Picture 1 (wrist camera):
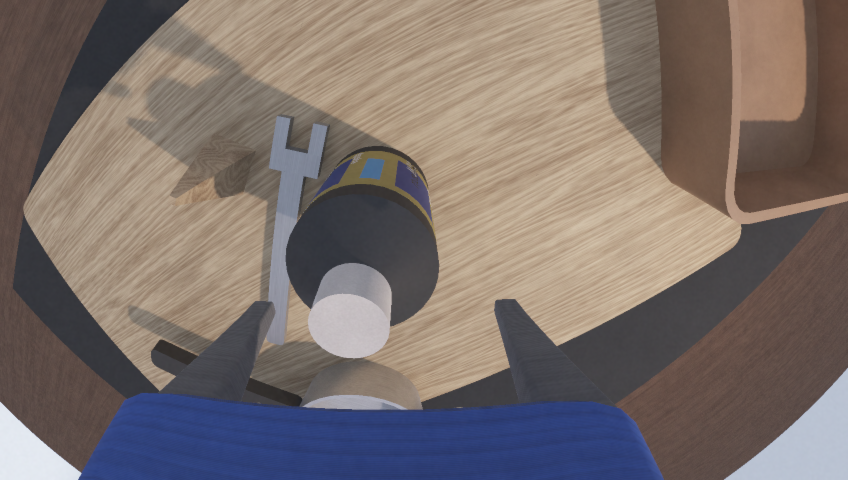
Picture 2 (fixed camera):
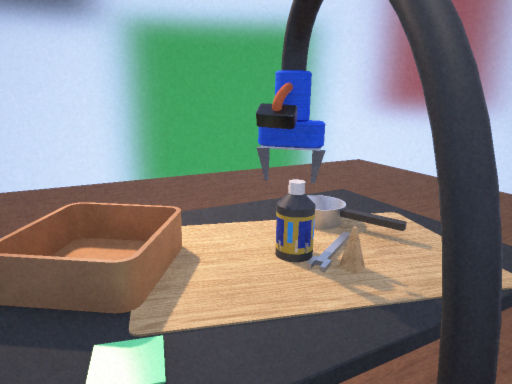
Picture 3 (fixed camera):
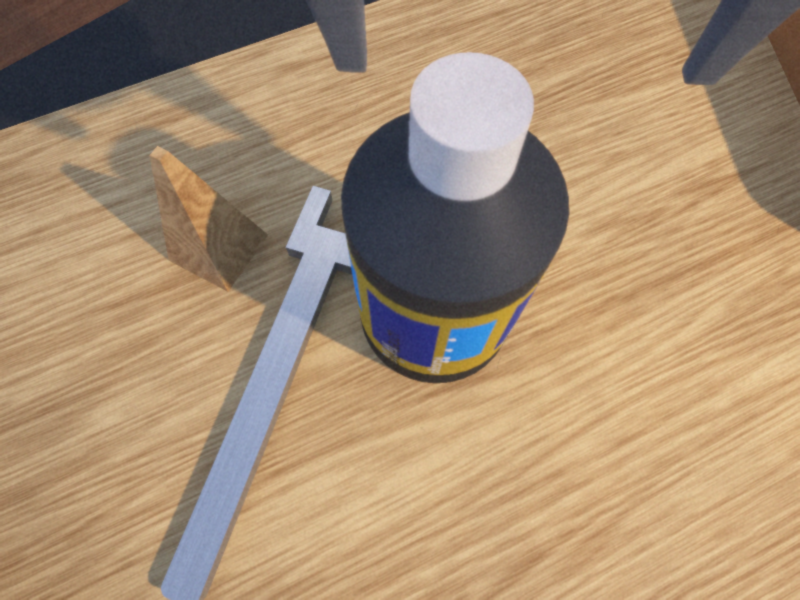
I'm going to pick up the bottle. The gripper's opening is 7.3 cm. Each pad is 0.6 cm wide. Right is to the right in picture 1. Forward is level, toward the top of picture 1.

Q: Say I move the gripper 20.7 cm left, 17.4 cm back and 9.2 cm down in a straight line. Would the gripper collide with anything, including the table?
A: No.
